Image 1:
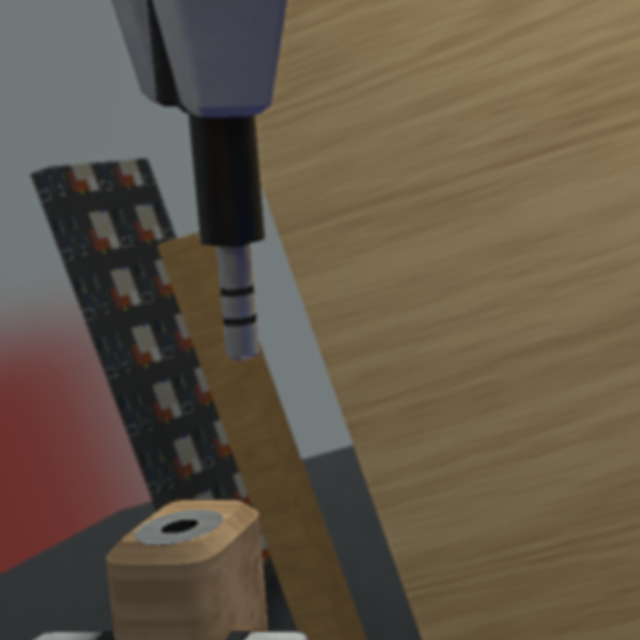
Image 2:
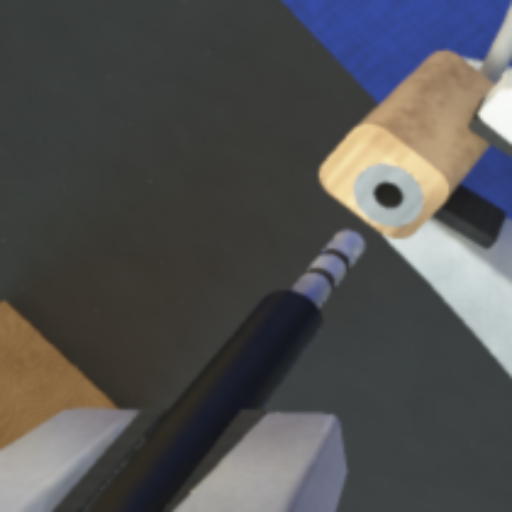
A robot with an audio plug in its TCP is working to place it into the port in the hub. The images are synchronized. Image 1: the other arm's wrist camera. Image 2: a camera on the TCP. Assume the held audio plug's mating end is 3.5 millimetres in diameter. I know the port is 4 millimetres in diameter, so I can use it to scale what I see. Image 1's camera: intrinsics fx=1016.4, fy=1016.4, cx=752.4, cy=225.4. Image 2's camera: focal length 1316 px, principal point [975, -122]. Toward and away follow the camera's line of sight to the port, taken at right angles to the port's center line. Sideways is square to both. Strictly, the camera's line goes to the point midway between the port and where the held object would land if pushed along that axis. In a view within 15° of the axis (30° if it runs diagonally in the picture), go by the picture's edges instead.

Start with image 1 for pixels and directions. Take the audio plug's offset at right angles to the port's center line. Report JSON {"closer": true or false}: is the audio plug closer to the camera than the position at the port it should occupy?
{"closer": true}

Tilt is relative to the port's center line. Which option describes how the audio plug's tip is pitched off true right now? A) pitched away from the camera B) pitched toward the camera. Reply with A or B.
A

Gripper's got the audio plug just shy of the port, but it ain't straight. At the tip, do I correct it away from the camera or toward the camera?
Toward

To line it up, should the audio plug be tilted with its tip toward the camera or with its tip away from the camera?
Tilt it 2.2° with its tip toward the camera.

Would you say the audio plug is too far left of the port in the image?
No
